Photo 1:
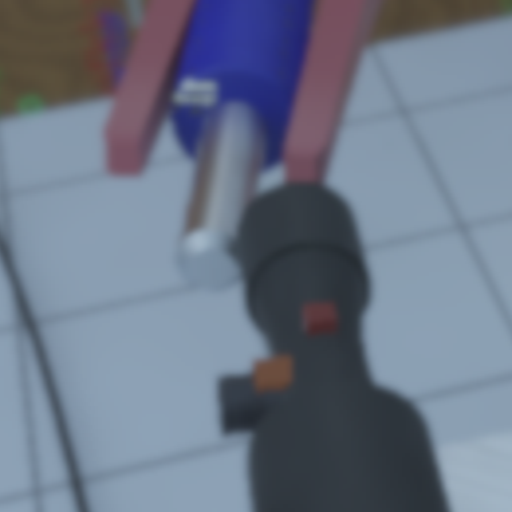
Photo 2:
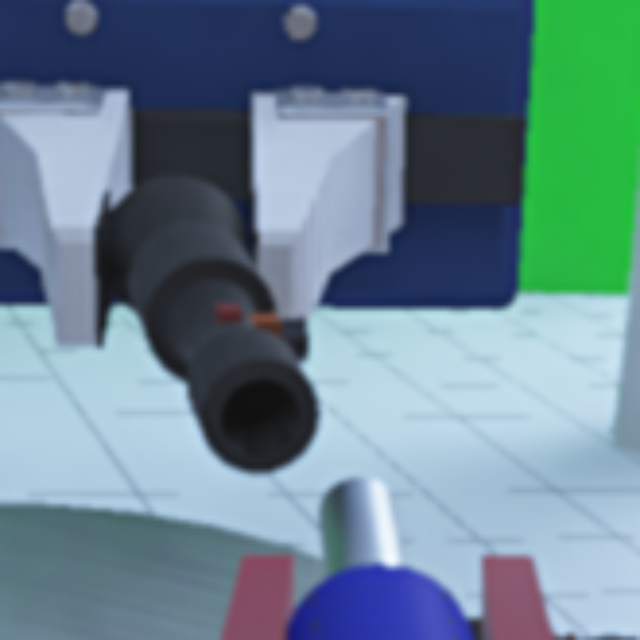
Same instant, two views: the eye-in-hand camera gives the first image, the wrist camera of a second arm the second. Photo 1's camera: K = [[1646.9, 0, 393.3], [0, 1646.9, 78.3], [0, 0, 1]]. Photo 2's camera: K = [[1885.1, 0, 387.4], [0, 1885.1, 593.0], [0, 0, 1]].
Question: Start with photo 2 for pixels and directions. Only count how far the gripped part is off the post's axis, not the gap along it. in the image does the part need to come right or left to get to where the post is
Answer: right
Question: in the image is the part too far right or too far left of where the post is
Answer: too far left
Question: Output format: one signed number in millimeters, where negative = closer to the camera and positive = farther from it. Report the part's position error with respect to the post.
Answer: -8.4
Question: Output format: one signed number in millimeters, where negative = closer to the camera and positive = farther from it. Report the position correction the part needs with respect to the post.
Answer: 8.4
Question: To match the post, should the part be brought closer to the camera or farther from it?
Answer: Farther
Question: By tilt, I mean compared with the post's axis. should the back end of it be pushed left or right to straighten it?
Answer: right
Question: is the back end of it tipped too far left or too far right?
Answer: left
